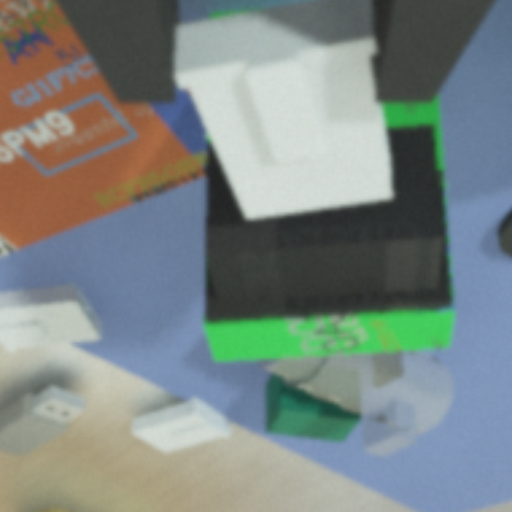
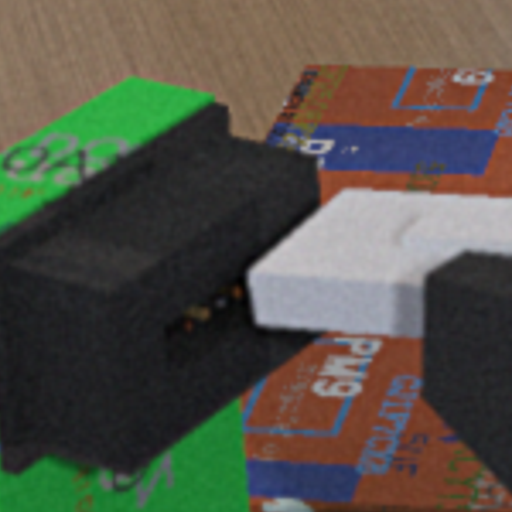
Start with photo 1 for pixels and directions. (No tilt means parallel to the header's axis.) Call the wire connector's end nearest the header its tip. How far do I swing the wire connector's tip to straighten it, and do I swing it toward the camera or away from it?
6°, toward the camera
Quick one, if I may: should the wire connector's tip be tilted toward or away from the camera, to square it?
Toward
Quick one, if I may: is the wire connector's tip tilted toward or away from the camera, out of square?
Away
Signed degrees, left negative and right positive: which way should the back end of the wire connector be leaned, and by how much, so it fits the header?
+7°
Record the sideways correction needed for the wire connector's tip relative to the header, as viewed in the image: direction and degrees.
Left, 7°
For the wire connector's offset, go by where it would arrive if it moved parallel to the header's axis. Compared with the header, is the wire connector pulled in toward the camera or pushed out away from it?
Pulled in
